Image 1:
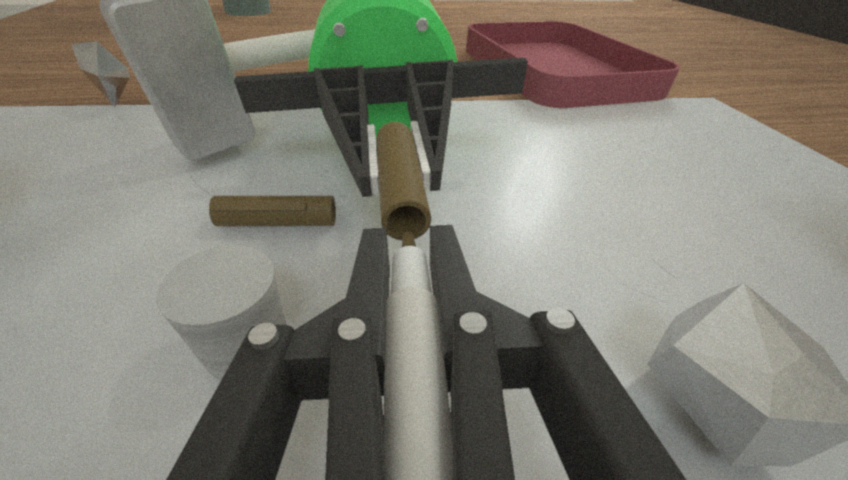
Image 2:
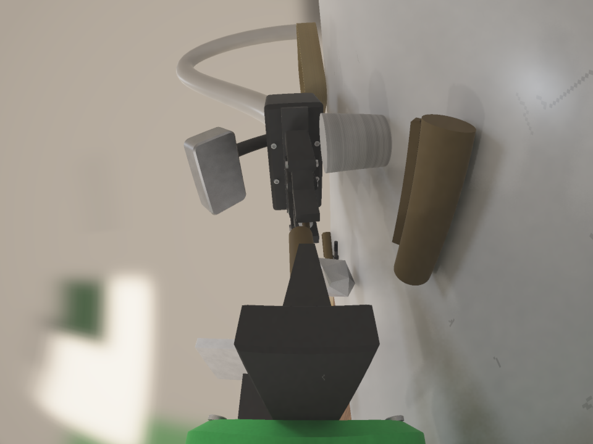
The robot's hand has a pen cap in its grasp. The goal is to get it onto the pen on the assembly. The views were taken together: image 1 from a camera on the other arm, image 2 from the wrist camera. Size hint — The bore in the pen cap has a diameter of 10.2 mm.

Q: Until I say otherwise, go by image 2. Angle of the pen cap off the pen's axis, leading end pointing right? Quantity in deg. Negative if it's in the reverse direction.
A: +1

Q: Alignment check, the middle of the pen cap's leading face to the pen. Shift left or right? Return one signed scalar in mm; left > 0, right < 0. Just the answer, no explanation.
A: -4

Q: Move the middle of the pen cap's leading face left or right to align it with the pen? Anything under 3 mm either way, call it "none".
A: right

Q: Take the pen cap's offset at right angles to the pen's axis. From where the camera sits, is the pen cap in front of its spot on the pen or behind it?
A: in front

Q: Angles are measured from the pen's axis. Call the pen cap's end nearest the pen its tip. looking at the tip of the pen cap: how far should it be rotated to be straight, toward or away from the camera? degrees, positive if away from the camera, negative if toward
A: -4°
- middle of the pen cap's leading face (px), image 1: (406, 221)
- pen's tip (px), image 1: (408, 235)
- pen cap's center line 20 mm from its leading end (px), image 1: (400, 182)
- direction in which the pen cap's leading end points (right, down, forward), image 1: [0.10, 0.65, -0.75]
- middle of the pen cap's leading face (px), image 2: (300, 235)
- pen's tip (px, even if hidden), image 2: (307, 234)
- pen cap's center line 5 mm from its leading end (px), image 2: (301, 240)
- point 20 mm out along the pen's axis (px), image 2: (312, 260)
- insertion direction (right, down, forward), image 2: [-0.08, -0.61, 0.79]
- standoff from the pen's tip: 1 mm
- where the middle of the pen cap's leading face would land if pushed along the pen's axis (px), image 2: (300, 234)
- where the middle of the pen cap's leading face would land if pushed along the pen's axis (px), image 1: (406, 223)

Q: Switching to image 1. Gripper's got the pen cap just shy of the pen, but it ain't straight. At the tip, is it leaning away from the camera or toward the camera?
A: Away
